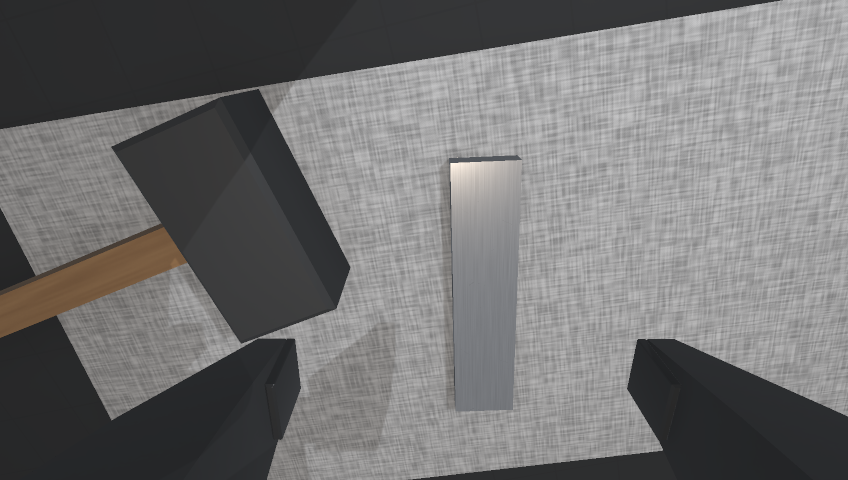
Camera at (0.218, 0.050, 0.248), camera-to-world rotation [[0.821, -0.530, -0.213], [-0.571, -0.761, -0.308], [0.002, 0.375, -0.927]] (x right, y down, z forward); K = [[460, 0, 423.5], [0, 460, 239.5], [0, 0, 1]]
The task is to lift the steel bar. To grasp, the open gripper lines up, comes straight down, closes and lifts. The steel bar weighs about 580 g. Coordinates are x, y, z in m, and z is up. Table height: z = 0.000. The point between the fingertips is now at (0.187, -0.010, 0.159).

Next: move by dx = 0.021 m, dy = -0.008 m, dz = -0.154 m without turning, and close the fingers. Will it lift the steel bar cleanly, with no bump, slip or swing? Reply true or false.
false

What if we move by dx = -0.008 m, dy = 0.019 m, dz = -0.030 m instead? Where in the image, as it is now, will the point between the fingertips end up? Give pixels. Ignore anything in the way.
(398, 266)

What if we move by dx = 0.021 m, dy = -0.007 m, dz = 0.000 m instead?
(558, 339)

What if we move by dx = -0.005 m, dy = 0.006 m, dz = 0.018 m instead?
(434, 411)

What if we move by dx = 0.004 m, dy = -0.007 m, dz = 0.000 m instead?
(493, 375)

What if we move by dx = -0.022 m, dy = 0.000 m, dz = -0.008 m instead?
(390, 385)

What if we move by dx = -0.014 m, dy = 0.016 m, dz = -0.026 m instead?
(385, 290)
